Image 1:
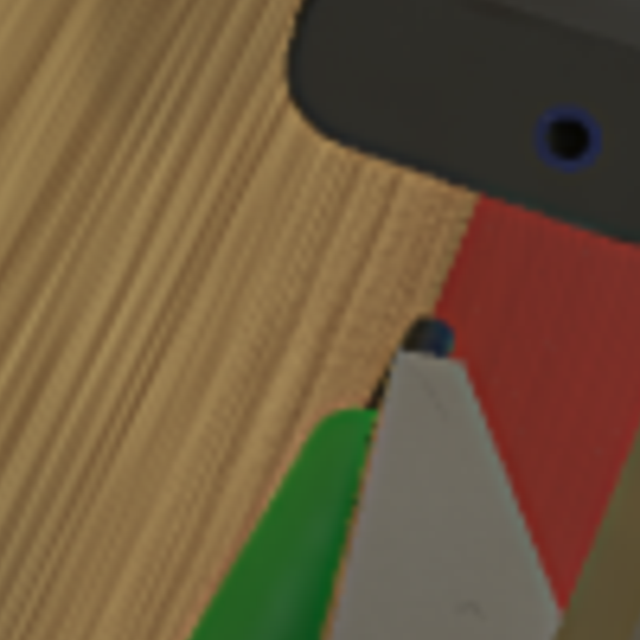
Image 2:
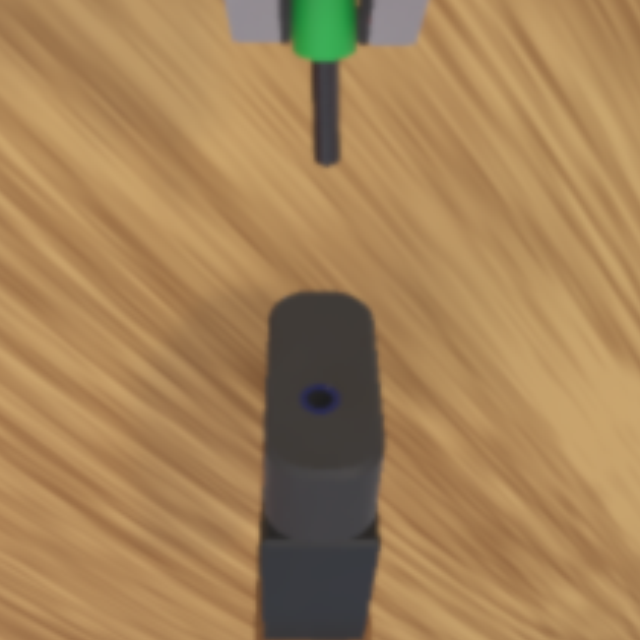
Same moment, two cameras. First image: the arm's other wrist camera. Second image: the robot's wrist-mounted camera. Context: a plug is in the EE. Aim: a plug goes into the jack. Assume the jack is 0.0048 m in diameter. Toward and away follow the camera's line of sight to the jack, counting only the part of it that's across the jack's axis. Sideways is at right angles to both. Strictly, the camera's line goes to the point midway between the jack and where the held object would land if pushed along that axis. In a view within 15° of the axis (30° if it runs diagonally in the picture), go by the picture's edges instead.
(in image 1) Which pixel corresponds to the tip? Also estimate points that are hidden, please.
[432, 334]
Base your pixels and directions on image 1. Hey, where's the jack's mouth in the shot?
[567, 138]
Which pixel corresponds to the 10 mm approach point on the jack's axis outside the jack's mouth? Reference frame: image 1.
[552, 173]
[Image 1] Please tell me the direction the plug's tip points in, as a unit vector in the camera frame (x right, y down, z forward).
[0.27, -0.30, 0.91]
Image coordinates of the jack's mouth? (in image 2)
[320, 399]
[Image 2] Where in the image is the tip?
[327, 162]
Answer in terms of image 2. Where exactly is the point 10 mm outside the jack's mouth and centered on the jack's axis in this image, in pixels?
[322, 359]
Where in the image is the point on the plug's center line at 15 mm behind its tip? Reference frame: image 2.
[325, 68]
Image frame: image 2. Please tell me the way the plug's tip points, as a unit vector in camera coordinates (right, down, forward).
[0.05, 0.78, 0.62]
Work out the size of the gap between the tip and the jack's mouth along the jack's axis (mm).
46.8
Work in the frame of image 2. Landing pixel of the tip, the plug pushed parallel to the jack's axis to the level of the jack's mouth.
[317, 385]
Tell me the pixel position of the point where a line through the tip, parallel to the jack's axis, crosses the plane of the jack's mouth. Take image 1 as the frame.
[537, 131]
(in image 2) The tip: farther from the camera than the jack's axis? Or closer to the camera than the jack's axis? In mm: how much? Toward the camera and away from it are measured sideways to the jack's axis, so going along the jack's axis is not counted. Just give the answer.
3.2 mm farther
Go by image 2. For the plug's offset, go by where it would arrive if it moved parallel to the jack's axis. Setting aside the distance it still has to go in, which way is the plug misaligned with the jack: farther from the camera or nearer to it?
Farther
